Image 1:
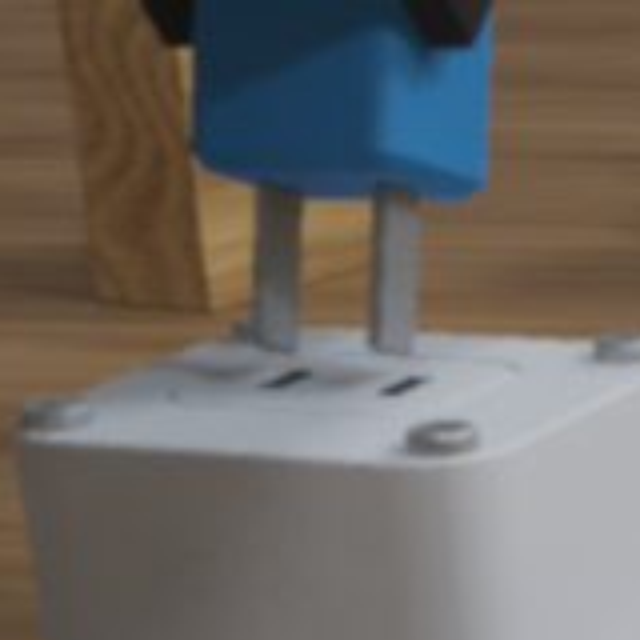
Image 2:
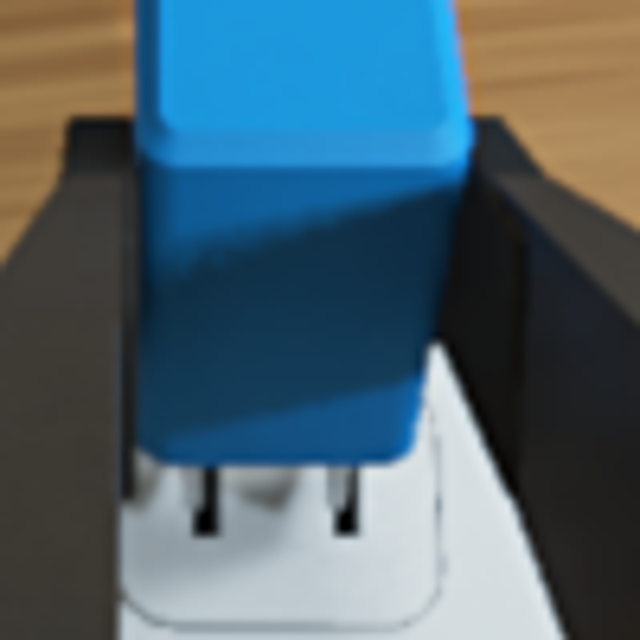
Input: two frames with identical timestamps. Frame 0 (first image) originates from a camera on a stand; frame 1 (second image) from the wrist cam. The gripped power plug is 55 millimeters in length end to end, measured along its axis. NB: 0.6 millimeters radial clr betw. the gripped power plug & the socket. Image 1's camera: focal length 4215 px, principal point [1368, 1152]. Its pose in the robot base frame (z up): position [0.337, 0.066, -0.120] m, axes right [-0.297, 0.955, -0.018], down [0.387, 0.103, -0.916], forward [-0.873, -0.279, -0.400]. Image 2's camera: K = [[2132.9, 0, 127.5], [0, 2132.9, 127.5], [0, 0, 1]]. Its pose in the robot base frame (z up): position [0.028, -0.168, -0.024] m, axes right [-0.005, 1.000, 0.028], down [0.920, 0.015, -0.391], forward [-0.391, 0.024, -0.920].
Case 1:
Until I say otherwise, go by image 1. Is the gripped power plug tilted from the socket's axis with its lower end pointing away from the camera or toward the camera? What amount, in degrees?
Toward, 18°

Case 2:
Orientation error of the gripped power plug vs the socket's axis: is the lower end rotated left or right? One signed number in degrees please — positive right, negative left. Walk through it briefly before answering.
Lower end at [331, 352]
30 mm back along its center line: [343, 36]
If it were straight, that would be at [294, 34]
The difference has a component of 49.0 px right
At about 10.83 px/mm, that's 49.0 / 10.83 = 4.5 mm
Its tail end leans asin(4.5 / 30) = 9° that way, so its lower end points left
So: -9
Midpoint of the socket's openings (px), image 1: [344, 382]
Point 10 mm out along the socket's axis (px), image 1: [332, 279]
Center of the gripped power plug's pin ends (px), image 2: [262, 481]
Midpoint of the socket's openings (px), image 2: [276, 495]
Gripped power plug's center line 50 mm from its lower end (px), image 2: [294, 92]
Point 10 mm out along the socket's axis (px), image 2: [286, 468]
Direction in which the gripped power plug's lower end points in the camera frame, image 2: [0.00, 0.68, 0.74]
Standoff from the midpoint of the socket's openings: 2.7 mm
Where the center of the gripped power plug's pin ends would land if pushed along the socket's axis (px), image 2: [259, 488]
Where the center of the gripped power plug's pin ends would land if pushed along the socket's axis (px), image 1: [335, 380]
